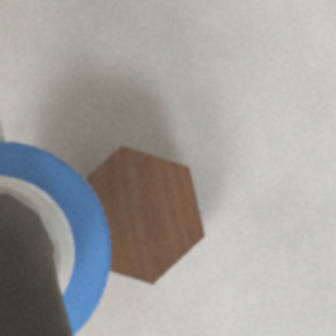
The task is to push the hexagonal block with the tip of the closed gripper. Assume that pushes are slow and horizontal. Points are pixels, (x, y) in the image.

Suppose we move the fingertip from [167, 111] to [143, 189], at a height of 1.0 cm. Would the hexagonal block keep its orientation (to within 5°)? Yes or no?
Yes
